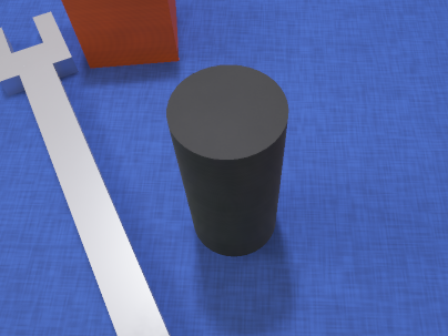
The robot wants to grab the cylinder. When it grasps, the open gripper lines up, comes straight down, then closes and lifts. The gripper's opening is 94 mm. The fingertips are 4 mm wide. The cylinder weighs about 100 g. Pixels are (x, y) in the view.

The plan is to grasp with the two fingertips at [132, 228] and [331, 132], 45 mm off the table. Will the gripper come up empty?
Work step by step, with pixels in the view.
Way in: clear.
The fingers overlap it by 36 mm from their tips.
Width at the pads: 40 mm
Once gripped, the pads press on it about 5° from head-on.
Weight: about 100 g
Center of mass: [231, 174], 5 mm horizontally from the middle of where it's gripped
The pads can hold that.
Answer: No
